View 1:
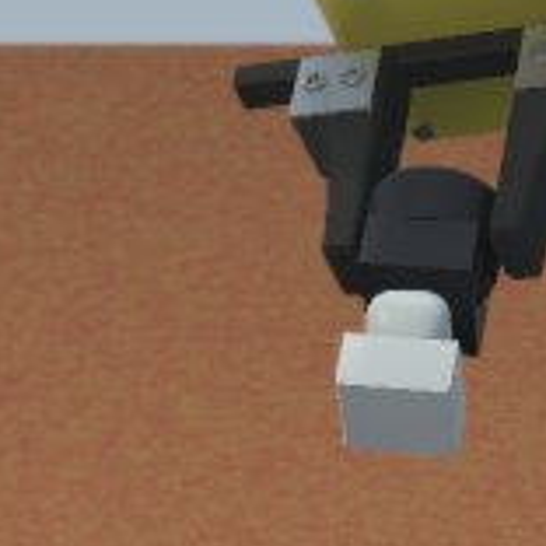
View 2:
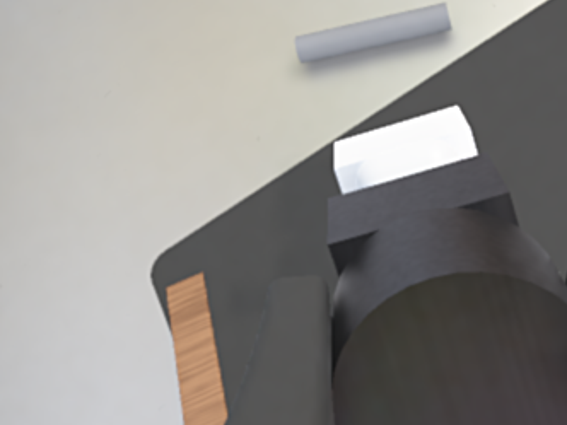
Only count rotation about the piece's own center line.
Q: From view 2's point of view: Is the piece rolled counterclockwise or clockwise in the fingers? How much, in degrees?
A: Counterclockwise, 14°
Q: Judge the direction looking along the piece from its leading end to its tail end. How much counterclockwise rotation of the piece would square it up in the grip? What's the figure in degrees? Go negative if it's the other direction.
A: 14
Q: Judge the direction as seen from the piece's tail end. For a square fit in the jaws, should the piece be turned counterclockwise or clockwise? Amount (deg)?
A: Clockwise, 14°
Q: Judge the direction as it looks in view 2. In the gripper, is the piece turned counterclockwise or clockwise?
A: Counterclockwise
